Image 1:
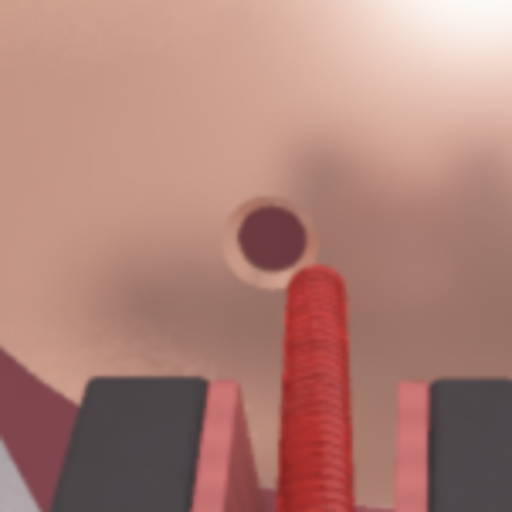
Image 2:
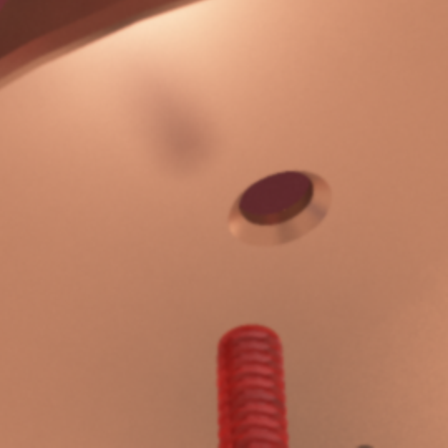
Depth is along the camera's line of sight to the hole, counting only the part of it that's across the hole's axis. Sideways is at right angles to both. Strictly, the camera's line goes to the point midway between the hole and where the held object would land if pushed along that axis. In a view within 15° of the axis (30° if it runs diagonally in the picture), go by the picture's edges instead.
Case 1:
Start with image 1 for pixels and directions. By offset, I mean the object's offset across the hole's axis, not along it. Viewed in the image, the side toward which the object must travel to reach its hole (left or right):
Left

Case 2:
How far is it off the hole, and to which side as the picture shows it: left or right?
5 mm to the right

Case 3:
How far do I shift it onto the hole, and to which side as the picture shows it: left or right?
5 mm to the left

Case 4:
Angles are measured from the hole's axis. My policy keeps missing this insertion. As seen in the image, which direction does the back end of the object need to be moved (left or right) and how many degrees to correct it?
Left, 12 degrees

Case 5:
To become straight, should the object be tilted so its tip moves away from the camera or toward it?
It should be tilted so its tip moves away from the camera.

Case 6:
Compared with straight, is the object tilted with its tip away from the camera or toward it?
It's tilted with its tip toward the camera.

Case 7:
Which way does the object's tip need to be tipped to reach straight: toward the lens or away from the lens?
Away from the lens, by 7°.
